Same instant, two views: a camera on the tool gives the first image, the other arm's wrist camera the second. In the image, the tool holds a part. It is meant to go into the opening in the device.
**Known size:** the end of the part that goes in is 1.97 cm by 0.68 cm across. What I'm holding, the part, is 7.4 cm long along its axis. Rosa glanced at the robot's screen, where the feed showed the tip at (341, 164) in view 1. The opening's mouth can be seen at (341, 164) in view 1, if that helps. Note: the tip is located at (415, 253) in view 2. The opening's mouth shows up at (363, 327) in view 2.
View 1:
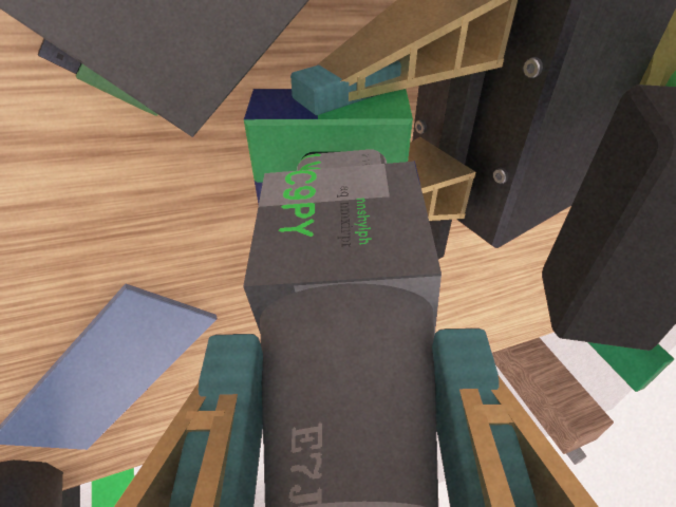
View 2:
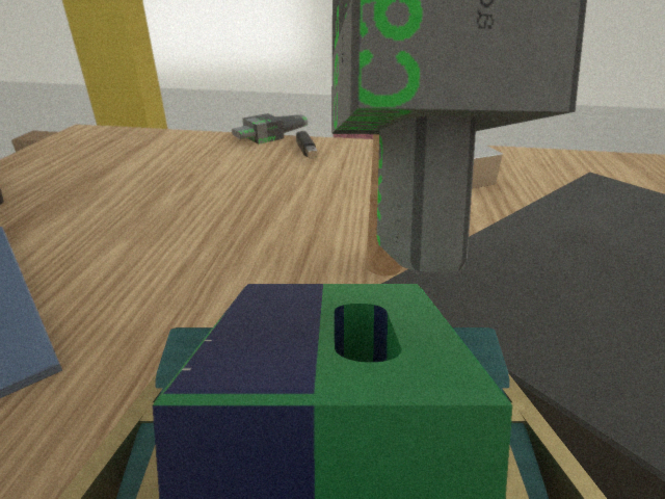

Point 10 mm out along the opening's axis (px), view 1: (341, 188)
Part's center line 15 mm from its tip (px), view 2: (421, 120)
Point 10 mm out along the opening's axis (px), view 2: (364, 245)
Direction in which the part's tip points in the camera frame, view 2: [-0.01, 0.98, 0.19]
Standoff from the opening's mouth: 9 mm
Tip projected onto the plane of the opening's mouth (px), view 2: (412, 327)
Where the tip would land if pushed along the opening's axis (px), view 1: (341, 142)

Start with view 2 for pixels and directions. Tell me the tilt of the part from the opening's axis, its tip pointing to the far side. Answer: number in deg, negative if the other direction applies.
1

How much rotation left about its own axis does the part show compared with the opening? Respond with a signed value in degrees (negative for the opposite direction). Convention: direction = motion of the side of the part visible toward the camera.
-5

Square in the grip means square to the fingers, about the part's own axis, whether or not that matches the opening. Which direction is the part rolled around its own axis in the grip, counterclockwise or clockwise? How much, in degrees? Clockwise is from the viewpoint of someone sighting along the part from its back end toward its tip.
3° counterclockwise
